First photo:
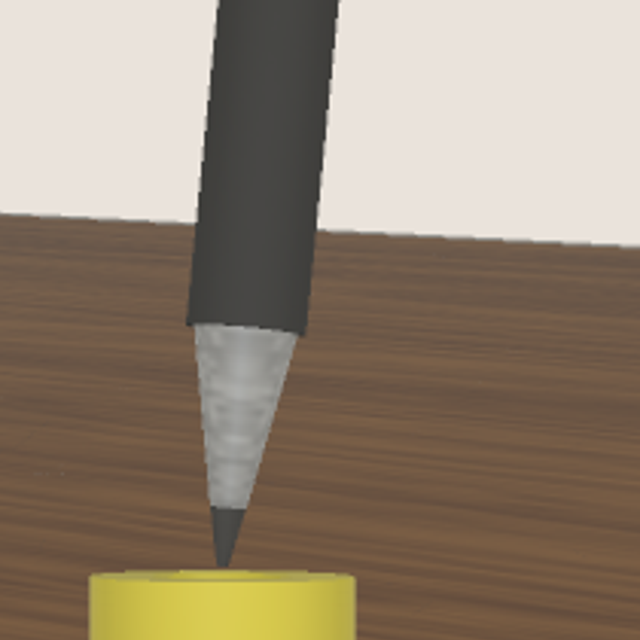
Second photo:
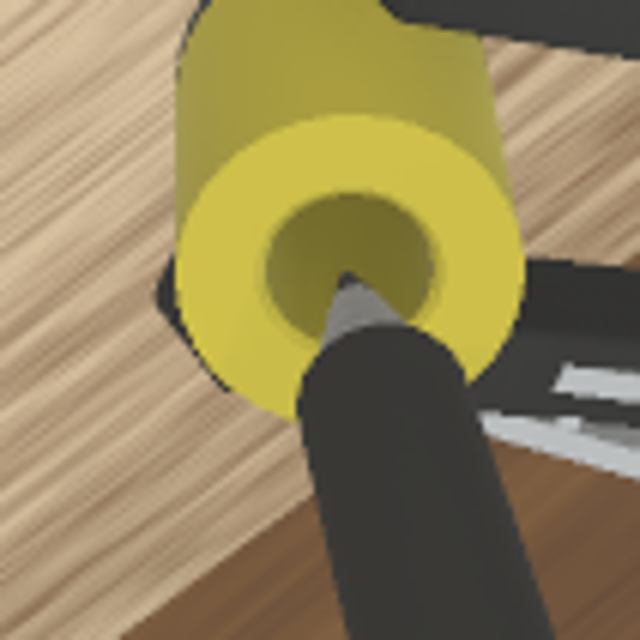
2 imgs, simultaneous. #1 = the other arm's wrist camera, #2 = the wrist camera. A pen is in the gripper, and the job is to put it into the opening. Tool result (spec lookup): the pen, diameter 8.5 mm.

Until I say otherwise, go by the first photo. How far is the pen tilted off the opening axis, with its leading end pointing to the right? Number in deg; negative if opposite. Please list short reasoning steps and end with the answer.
Leading end at [222, 566]
30 mm back along its center line: [264, 143]
If it were straight, that would be at [221, 143]
The difference has a component of 42.6 px to the right
At about 14.16 px/mm, that's 42.6 / 14.16 = 3.0 mm
Its tail end leans asin(3.0 / 30) = 6° that way, so its leading end points to the left
Answer: -6
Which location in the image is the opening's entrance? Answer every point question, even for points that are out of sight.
[221, 576]
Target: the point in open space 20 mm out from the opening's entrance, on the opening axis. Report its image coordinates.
[221, 292]
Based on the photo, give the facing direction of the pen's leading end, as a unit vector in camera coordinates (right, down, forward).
[-0.10, 1.00, 0.00]
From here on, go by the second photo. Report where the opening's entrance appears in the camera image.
[350, 274]
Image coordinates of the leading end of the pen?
[347, 278]
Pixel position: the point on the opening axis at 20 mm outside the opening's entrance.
[367, 457]
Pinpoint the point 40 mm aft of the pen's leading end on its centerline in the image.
[444, 620]
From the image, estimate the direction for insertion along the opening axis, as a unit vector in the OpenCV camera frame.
[-0.01, -0.42, 0.91]
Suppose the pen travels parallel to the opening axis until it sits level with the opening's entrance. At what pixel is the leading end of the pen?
[346, 272]
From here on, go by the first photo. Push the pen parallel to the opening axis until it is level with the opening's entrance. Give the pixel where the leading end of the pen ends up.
[222, 575]
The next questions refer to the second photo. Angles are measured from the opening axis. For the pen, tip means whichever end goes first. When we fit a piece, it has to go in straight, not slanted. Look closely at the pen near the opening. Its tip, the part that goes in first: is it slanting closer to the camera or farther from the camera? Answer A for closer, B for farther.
B
